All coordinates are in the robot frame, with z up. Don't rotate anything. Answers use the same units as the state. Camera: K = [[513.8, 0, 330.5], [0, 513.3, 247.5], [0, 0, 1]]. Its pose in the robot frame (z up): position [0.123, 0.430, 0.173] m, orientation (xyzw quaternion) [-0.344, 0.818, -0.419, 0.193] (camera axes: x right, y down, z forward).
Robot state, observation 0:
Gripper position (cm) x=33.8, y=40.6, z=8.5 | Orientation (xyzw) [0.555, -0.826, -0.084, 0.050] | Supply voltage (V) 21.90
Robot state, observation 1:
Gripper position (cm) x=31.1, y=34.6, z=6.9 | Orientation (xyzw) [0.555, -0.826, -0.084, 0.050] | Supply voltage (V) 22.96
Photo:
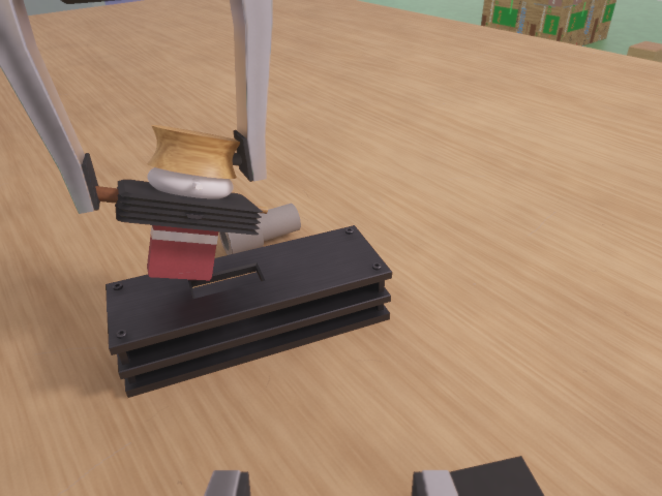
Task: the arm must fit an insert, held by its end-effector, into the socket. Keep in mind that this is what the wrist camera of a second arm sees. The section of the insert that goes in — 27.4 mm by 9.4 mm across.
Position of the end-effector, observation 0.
x=33.8, y=40.6, z=8.5
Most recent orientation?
[0.555, -0.826, -0.084, 0.050]
